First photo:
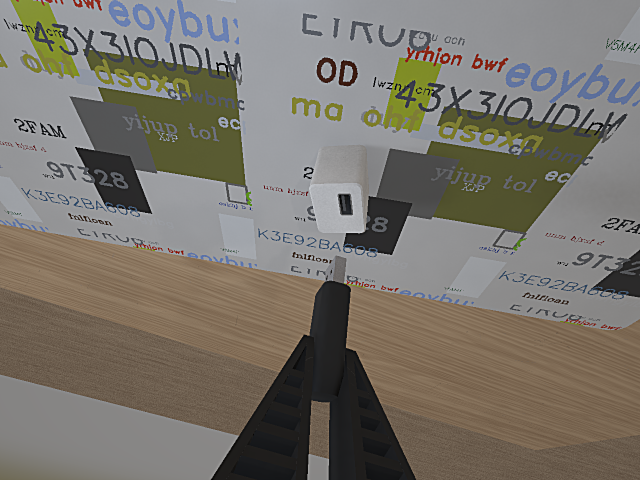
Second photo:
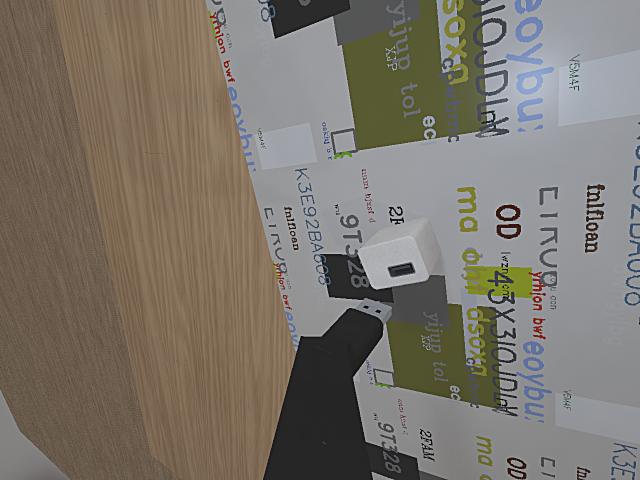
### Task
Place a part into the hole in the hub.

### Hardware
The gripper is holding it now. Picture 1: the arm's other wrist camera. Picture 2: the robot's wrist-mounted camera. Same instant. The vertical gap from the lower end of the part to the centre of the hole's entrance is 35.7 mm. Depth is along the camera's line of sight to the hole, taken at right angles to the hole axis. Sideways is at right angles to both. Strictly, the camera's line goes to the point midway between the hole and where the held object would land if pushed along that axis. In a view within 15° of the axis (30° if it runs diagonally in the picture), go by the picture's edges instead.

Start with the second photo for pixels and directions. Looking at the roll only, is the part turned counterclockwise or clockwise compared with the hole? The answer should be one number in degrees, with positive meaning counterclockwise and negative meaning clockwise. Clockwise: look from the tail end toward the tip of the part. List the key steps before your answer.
Across its tip, its midline runs from (364, 301) to (391, 311)
Matched to the hole, that would run from (366, 307) to (390, 305)
So it's rolled about 26° clockwise
Answer: -26
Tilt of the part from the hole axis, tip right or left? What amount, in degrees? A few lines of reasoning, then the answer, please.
Tip at (378, 306)
20 mm back along its center line: (354, 334)
If it were straight, that would be at (358, 334)
The difference has a component of 3.1 px left
At about 2.81 px/mm, that's 3.1 / 2.81 = 1.1 mm
Its tail end leans asin(1.1 / 20) = 3° that way, so its tip points right
Answer: 3° right
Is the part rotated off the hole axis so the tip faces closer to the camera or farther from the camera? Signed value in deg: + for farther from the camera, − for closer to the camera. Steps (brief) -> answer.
If it were straight, the part would be seen about 38° from end-on
It's seen about 42° from end-on
Its tail end leans 42 - 38 = 4° farther from the camera, so its tip points closer to the camera
Answer: -4
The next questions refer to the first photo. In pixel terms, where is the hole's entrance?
(345, 204)
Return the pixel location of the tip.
(336, 264)
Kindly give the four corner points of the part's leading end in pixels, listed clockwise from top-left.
(335, 254), (346, 257), (336, 272), (326, 269)
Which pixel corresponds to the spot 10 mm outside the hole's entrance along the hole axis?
(343, 220)
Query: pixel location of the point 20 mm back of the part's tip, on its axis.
(330, 311)
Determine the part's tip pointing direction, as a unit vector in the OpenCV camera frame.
[0.13, -0.80, 0.58]
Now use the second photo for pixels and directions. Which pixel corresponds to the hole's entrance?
(401, 270)
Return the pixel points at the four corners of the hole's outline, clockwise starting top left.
(388, 267), (411, 263), (414, 272), (391, 276)
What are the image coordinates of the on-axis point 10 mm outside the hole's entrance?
(394, 279)
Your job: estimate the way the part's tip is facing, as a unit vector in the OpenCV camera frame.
[0.55, -0.38, 0.74]
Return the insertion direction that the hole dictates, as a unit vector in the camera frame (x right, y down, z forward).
[0.49, -0.36, 0.80]
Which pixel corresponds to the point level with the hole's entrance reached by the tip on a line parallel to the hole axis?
(403, 269)
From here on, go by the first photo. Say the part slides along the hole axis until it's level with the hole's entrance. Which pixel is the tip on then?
(345, 202)
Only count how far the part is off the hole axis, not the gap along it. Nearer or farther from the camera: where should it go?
farther
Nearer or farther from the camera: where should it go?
farther
